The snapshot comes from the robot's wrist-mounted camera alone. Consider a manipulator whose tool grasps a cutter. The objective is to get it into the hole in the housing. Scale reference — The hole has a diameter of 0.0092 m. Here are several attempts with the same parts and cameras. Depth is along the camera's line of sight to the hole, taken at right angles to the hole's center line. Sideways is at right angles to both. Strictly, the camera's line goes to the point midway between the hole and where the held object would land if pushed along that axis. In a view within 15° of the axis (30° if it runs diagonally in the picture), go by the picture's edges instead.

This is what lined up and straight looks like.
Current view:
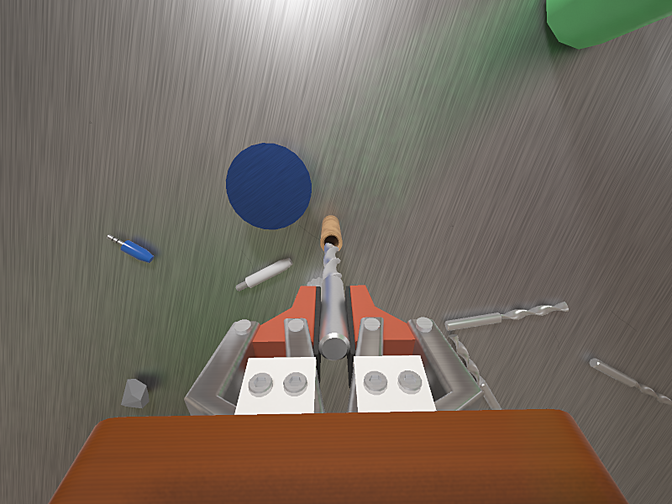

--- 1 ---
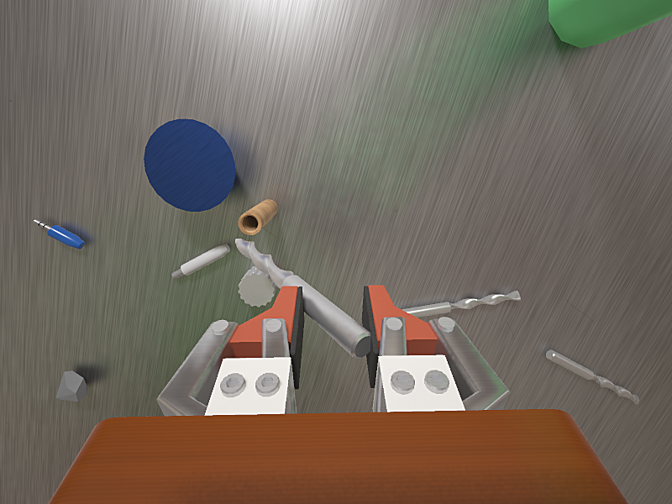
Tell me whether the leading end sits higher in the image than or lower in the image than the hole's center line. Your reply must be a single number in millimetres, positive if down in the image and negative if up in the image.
7.0

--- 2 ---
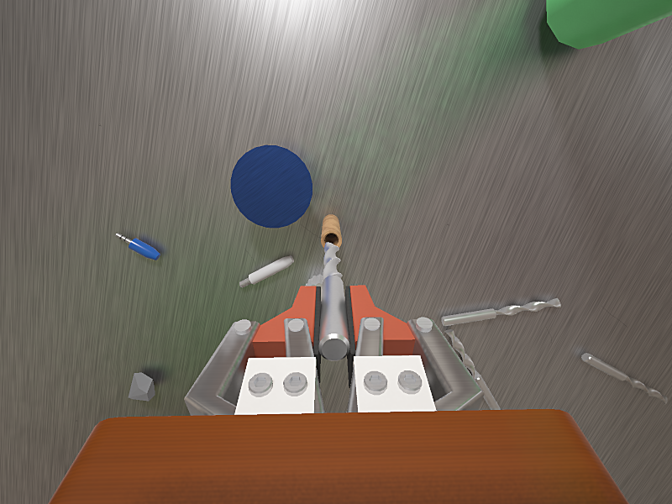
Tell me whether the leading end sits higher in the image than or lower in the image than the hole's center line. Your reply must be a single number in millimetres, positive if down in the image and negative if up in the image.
-1.4

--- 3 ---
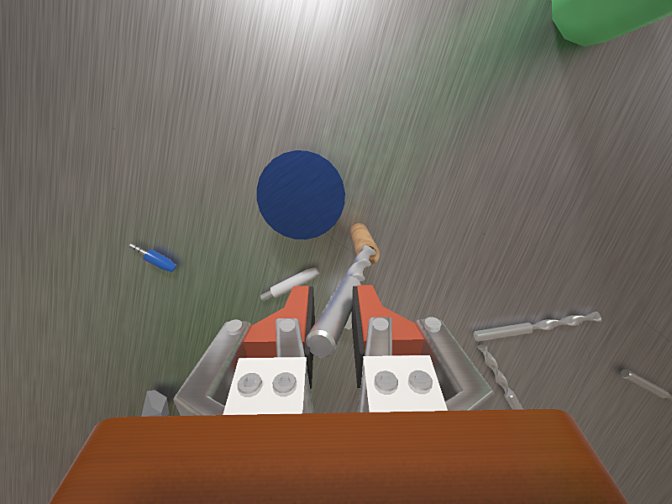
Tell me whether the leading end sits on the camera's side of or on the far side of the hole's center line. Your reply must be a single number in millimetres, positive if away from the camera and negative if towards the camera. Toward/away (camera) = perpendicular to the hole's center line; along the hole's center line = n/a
-3.5

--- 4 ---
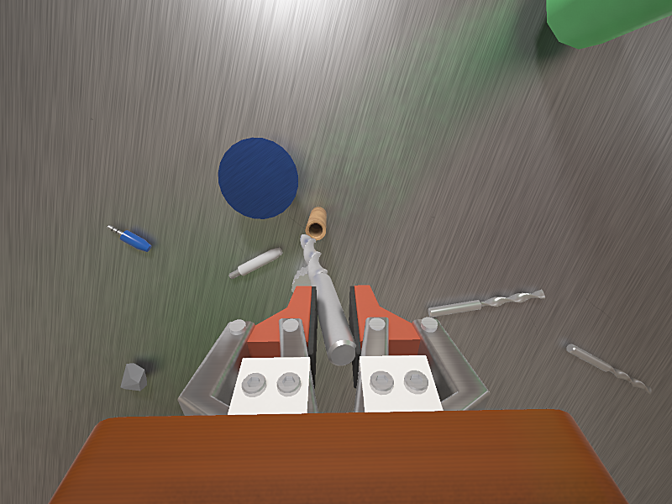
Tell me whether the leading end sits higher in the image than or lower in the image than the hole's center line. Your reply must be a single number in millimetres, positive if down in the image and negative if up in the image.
-1.4

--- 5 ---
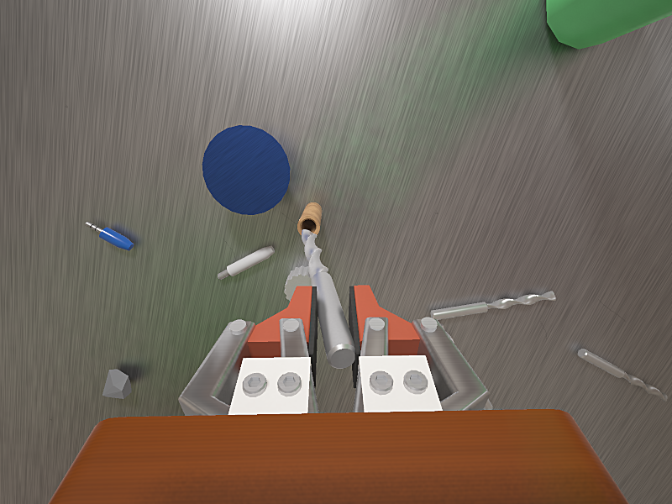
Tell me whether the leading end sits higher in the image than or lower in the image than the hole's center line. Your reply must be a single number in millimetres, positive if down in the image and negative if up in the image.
1.6

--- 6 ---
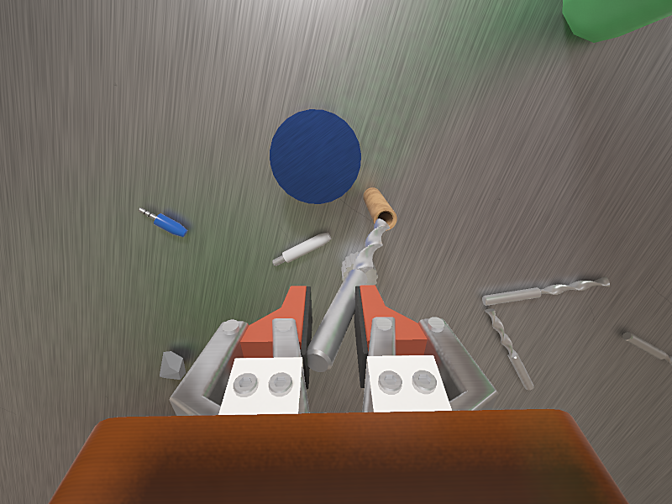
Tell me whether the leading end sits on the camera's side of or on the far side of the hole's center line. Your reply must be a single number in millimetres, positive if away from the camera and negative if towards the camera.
-1.8
